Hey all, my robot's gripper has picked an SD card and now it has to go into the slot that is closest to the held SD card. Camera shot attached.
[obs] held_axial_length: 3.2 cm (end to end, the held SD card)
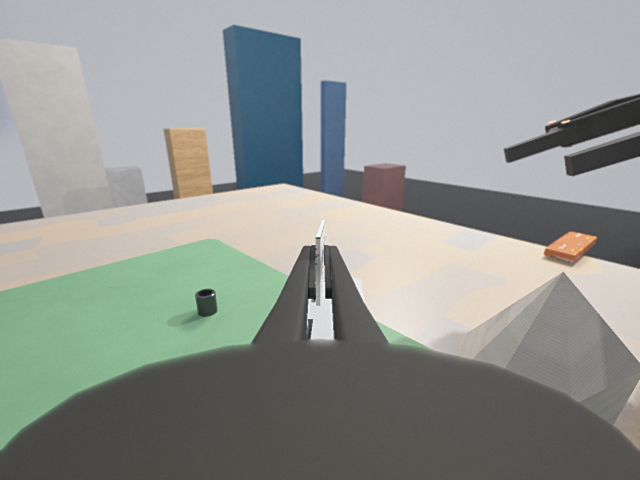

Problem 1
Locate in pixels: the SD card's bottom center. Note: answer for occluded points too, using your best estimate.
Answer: [320, 292]
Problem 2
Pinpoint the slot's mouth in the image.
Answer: [308, 333]
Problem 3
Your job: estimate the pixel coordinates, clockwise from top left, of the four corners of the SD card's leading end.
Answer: [321, 280], [325, 280], [320, 306], [315, 305]
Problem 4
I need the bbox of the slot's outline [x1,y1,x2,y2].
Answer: [303, 318, 313, 350]
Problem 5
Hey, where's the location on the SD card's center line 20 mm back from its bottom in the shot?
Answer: [320, 253]
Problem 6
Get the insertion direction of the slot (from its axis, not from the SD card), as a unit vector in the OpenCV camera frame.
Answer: [0.00, 0.94, 0.35]
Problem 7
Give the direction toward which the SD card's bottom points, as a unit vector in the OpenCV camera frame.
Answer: [0.00, 0.94, 0.35]
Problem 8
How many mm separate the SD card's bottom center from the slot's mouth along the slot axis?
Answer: 23 mm
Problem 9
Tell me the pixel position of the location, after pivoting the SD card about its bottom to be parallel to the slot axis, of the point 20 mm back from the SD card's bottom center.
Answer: [320, 253]
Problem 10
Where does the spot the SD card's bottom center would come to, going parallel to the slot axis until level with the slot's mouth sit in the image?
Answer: [320, 333]
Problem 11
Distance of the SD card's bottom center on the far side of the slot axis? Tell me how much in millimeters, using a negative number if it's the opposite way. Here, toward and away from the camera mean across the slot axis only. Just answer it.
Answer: 0
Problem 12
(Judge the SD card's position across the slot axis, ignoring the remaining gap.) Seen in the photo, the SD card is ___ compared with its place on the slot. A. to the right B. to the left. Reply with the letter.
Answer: A
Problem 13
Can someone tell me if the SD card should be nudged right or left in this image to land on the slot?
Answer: It should be nudged left.
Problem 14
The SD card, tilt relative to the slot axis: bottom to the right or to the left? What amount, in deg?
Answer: 0.0°
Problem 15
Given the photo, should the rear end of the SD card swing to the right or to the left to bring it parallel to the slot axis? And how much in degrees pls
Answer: 0.0°
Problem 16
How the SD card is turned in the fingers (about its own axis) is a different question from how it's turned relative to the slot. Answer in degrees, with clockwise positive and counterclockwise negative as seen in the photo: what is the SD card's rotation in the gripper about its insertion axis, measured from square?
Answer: +5.7°
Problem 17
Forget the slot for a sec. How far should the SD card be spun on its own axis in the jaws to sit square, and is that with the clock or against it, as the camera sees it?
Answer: 5.7 degrees against the clock
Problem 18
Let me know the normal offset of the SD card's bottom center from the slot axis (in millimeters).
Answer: 6 mm
